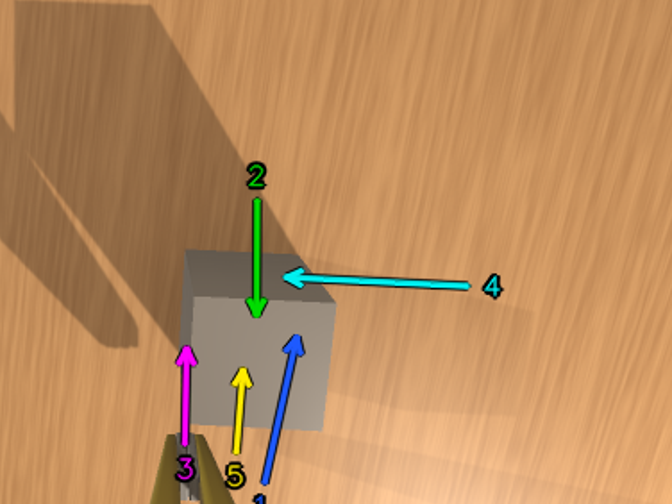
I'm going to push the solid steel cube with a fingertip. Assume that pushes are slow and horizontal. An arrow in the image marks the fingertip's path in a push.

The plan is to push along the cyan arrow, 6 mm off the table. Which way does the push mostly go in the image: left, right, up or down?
left

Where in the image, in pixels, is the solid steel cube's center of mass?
[247, 331]

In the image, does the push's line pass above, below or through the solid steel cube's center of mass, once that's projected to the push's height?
Above it

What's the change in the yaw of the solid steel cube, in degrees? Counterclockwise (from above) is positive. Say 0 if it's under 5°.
21
